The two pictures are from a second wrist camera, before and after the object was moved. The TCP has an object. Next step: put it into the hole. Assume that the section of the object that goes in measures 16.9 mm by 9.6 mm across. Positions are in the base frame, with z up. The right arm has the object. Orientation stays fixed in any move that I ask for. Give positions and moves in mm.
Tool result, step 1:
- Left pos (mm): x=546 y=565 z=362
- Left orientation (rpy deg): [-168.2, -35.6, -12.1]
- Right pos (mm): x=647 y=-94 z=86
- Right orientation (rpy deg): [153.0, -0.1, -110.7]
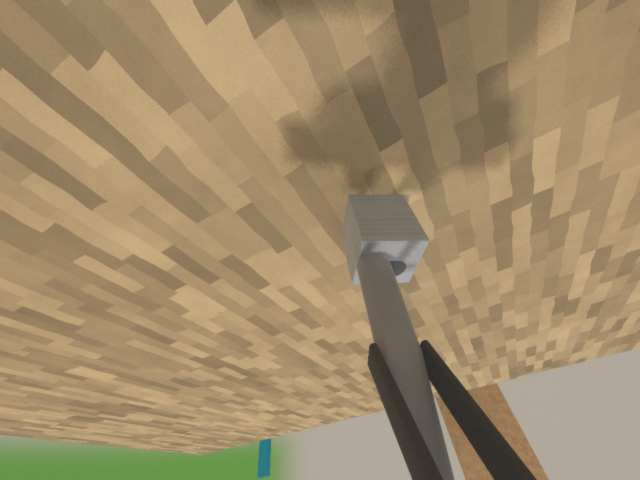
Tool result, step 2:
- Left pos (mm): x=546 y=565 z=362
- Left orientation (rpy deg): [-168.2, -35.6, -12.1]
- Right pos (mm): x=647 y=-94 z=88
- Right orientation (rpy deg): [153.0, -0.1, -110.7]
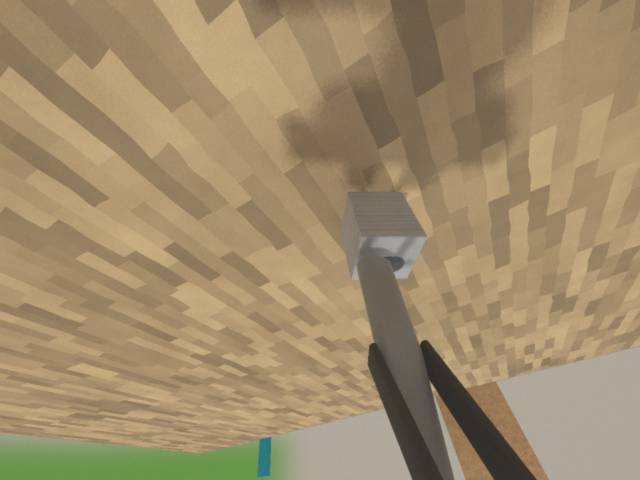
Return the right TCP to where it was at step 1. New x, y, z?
x=647 y=-94 z=86

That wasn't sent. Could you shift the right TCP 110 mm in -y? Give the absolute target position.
x=647 y=-204 z=88
